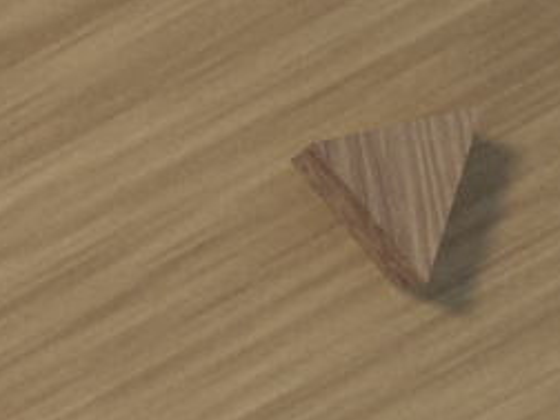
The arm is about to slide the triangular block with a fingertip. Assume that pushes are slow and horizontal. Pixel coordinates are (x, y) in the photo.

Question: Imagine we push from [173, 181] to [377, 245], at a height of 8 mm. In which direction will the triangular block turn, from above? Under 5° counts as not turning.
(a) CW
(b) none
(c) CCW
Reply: c
